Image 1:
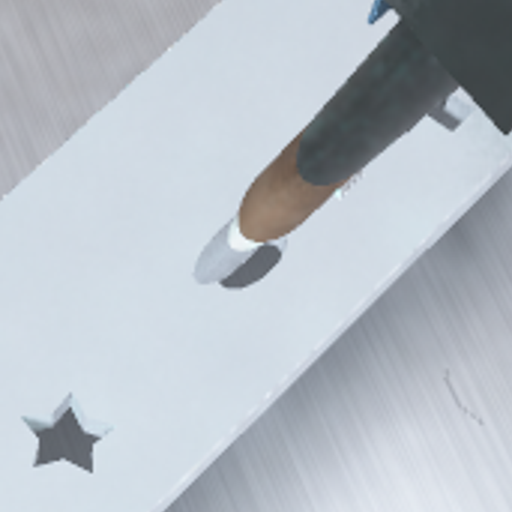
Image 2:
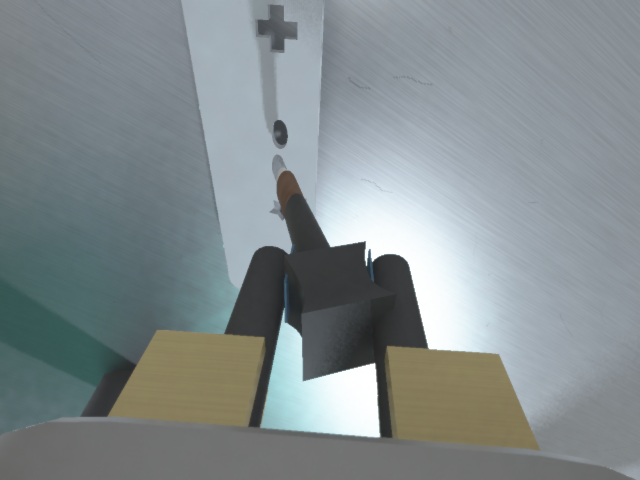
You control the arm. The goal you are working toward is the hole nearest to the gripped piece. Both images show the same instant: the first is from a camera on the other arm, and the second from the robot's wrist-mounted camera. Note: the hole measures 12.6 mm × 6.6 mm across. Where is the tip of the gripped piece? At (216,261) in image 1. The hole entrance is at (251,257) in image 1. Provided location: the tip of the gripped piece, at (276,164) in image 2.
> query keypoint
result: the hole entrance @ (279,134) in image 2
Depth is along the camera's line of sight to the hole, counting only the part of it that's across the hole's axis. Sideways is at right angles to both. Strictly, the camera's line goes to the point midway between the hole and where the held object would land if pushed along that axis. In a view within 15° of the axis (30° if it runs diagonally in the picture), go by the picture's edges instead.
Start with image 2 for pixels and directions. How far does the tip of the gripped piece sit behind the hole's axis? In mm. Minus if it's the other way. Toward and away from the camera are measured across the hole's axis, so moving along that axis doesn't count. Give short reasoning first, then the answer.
Image 2: tip at (276,164), hole at (279,134)
Image 1: tip at (216,261), hole at (251,257)
Let g be the gap along the axis, d the offset away from image 2's camera, and s the offset to the right in image 2
s ≈ 3.0 mm
In image 2 it looks 11.1 mm out along the axis: 0.46 g + 0.89 d - 0.02 s = 11.1
In image 1 it looks -1.4 mm out along the axis: 0.62 g - 0.52 d - 0.59 s = -1.4
Solving: g = 7.8 mm, d = 8.5 mm
Answer: +8.5
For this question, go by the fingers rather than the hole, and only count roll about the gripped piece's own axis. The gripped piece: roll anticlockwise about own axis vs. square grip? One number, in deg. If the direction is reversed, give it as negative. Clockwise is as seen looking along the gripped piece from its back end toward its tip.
0
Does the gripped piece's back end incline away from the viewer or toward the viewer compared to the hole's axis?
Toward
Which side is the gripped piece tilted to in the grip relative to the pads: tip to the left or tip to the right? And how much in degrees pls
19° left
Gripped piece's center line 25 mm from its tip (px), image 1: (304,176)
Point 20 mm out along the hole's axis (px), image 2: (270,158)
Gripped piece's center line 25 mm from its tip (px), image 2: (290,197)
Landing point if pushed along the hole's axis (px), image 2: (280,154)
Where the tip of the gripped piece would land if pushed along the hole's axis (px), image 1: (208,298)
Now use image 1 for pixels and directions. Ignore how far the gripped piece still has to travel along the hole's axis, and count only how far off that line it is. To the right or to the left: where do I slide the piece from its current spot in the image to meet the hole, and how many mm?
To the right, 4.5 mm
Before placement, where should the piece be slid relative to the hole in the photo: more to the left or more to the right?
It should be slid more to the right.
